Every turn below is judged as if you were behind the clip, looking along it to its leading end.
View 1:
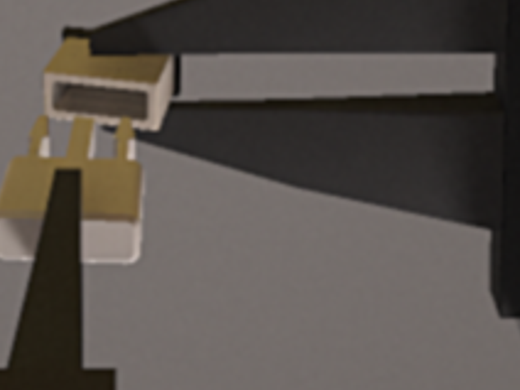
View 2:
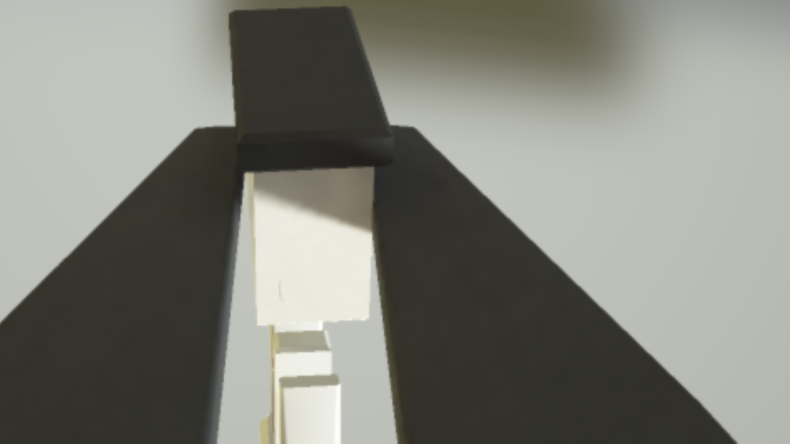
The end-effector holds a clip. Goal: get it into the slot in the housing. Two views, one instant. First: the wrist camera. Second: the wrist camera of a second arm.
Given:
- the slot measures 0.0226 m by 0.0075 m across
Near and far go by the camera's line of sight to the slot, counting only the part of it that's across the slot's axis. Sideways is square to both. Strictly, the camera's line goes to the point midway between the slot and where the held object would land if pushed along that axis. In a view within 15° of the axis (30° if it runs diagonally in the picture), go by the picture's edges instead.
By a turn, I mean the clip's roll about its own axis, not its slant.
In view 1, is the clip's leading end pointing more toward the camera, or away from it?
away
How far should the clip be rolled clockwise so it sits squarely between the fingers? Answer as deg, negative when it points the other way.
0
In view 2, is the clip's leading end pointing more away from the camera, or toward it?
toward
